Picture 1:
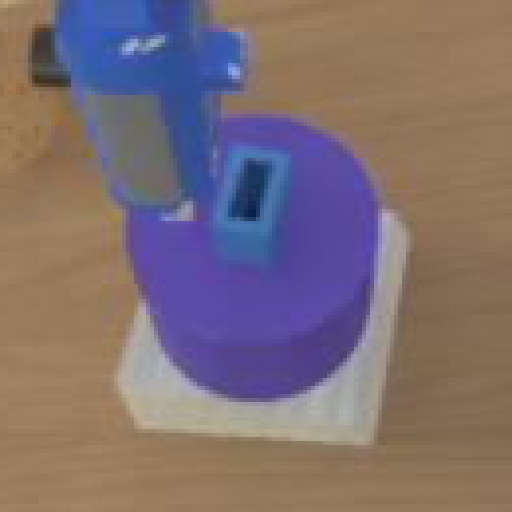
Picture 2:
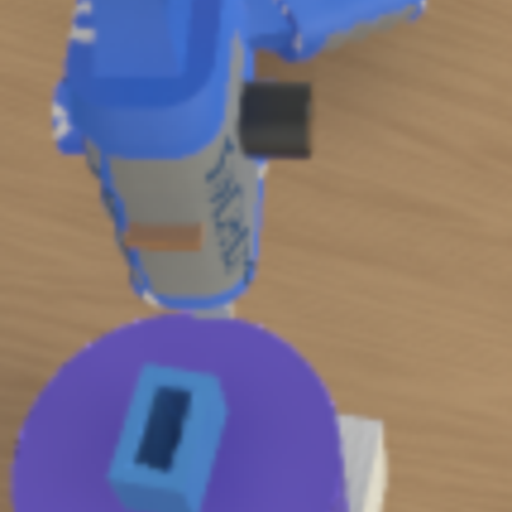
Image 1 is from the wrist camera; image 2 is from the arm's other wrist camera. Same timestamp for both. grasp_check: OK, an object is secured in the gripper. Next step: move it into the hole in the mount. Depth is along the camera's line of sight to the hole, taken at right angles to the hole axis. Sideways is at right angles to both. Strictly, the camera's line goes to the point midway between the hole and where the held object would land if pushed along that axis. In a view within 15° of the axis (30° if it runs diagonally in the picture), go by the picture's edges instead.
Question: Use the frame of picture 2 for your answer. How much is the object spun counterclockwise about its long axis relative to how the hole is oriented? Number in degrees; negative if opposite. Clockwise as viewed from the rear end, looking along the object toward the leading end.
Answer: +9.9
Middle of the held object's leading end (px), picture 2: (217, 281)
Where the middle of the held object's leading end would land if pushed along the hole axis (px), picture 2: (235, 351)
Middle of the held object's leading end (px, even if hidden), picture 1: (181, 189)
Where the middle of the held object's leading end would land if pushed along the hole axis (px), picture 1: (194, 246)
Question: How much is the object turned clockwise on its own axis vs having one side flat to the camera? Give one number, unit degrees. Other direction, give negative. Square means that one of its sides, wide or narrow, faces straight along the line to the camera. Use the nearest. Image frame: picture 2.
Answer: +16.9
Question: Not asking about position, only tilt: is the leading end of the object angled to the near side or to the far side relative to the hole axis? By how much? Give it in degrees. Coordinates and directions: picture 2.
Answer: 0.1 deg to the near side
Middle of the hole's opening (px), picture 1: (250, 189)
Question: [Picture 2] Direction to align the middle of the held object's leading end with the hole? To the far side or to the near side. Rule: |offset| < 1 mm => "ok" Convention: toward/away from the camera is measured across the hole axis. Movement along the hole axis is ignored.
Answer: Near side
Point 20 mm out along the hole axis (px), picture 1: (245, 136)
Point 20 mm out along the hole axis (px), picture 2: (139, 371)
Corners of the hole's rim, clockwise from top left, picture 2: (157, 383), (192, 390), (169, 470), (132, 463)
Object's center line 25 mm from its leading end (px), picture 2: (194, 184)
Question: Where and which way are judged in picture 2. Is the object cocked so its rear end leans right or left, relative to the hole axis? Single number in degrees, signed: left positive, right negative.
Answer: -0.6
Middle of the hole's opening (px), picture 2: (163, 426)
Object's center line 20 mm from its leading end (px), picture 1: (166, 128)
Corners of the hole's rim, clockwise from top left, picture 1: (244, 158), (272, 163), (257, 221), (228, 215)
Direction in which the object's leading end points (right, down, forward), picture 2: [-0.03, 0.50, 0.86]
